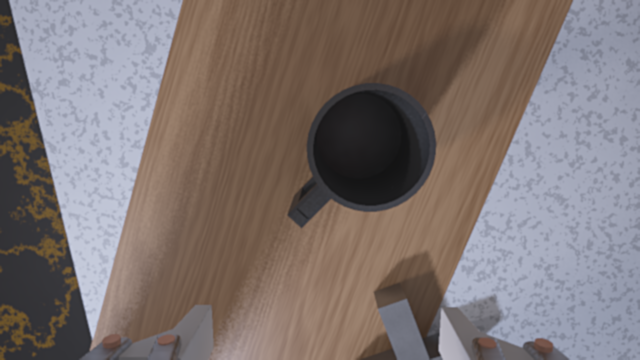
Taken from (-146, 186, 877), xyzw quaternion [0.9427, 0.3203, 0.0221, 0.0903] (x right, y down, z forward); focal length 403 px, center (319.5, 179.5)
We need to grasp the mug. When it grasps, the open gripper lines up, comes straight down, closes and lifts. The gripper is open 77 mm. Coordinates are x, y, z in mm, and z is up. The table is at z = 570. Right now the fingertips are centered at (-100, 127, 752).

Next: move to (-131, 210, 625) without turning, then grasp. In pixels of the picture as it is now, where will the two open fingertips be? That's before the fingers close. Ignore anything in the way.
(305, 87) and (432, 87)

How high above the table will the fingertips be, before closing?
55 mm

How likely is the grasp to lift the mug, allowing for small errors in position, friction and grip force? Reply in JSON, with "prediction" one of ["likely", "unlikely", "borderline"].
{"prediction": "unlikely"}

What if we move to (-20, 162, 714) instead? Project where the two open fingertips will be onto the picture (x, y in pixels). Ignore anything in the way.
(430, 325) and (607, 327)

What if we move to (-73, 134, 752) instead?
(289, 357) and (514, 359)
